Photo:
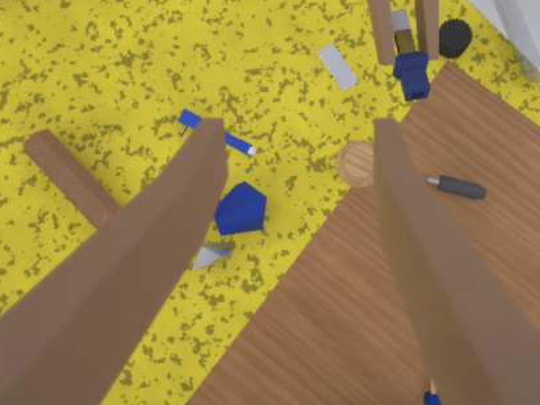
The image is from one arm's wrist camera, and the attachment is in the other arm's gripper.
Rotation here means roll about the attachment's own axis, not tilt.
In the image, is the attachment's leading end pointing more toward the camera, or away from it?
toward
